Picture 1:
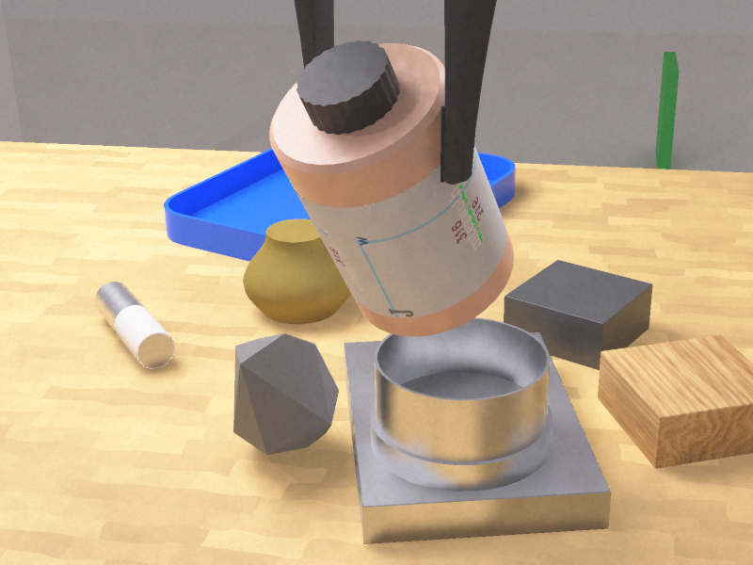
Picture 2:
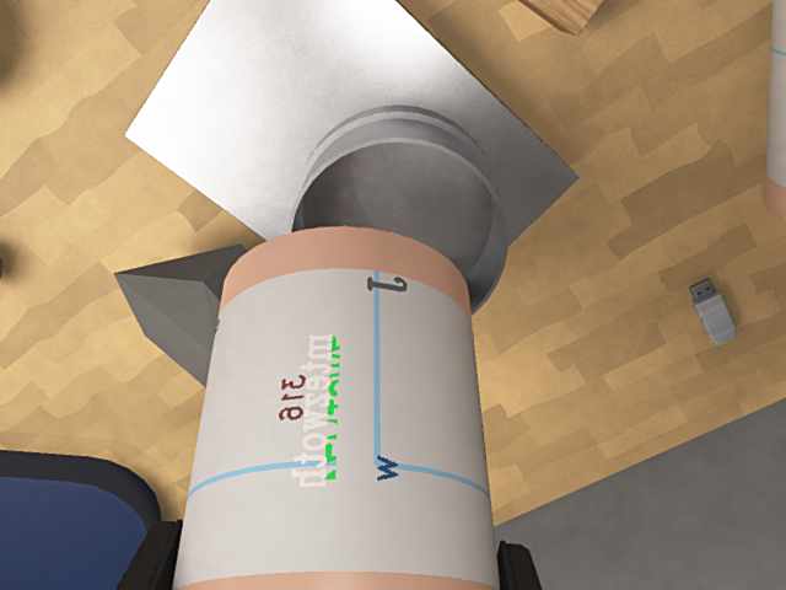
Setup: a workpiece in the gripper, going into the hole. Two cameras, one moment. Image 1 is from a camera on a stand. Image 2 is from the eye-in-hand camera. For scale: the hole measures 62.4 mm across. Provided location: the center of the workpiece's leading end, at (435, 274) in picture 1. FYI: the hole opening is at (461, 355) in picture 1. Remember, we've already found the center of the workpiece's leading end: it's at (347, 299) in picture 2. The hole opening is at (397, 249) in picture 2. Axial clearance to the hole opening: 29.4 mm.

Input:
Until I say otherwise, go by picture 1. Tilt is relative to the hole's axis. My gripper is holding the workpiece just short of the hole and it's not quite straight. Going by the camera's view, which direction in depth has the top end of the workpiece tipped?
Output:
Toward the camera
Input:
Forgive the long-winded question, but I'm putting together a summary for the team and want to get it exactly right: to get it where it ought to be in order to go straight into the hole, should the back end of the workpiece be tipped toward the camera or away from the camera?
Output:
Away
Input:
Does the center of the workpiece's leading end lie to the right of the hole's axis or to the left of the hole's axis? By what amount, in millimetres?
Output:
Left, 10.0 mm
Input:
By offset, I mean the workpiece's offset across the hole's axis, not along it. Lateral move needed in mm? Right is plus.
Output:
10.0 mm
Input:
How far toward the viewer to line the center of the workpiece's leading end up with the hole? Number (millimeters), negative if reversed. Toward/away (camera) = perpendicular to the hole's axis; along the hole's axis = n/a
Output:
+7.5
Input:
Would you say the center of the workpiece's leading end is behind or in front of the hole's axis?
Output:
Behind
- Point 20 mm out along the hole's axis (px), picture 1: (462, 307)
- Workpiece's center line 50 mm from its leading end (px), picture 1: (390, 178)
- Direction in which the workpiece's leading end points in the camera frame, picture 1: [0.33, 0.64, 0.69]
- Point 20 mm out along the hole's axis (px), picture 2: (397, 279)
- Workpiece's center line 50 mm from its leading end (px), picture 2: (341, 503)
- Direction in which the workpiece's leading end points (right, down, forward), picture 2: [-0.01, -0.83, 0.55]
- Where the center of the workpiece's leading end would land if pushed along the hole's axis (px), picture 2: (355, 252)
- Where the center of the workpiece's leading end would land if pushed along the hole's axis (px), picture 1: (434, 346)
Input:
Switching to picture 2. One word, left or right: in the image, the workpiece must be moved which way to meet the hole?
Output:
right
